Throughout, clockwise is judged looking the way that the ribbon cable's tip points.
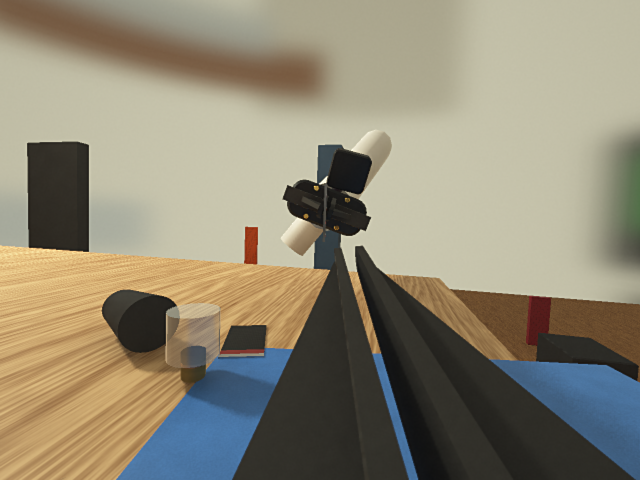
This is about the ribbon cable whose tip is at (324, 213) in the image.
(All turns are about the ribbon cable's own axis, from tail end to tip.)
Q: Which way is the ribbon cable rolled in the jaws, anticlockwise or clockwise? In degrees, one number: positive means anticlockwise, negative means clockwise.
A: -19
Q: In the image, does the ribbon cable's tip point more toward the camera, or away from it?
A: toward
